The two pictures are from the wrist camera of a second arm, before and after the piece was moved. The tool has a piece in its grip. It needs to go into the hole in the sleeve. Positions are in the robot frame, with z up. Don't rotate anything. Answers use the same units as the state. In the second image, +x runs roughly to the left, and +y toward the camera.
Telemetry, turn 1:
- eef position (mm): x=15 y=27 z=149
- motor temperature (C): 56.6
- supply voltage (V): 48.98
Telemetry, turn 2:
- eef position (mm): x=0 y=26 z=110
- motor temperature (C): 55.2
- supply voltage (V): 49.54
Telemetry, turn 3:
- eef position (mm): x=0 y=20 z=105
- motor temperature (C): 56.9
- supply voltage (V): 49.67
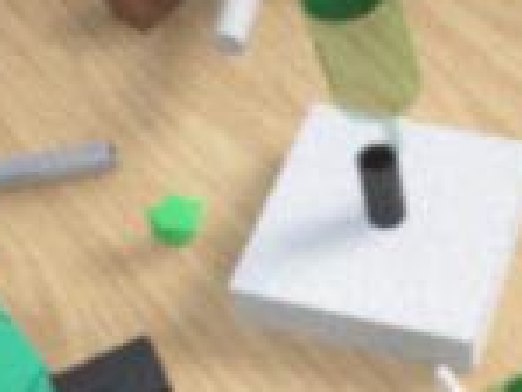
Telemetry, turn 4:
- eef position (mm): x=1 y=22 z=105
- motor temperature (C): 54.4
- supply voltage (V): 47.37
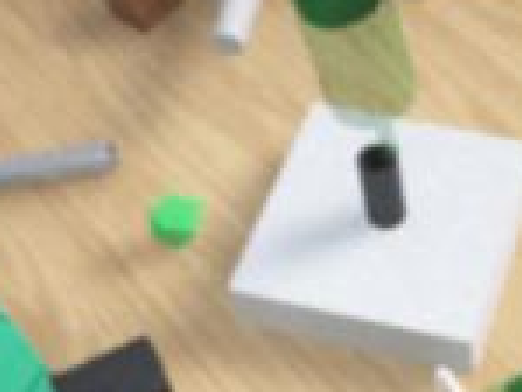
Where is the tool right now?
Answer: x=1 y=22 z=105

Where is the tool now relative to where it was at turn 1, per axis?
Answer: x=-14 y=-5 z=-44

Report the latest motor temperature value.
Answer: 54.4 C

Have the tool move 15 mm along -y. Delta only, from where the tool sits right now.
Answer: x=0 y=-15 z=0
